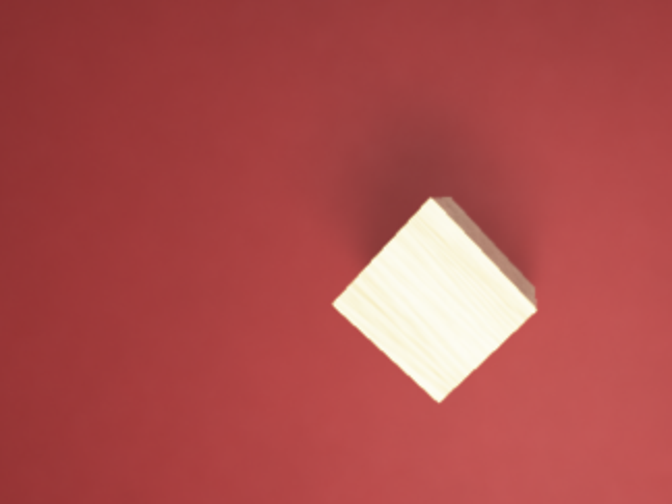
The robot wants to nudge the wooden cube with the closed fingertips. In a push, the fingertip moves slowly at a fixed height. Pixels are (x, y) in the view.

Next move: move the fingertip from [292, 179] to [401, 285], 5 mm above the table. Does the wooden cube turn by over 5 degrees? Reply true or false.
true
